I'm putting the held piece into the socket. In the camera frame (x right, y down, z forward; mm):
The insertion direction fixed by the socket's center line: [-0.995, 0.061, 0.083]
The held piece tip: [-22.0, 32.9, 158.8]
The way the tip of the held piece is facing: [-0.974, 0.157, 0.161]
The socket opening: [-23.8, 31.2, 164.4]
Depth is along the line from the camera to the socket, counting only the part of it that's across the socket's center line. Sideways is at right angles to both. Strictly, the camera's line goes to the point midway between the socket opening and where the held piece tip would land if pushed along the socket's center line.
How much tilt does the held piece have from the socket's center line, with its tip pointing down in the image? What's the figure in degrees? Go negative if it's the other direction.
5
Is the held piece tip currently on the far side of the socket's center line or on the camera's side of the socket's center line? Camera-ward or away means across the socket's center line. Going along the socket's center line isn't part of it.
Camera's side
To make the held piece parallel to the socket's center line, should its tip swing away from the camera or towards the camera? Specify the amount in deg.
6° towards
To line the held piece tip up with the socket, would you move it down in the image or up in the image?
Up
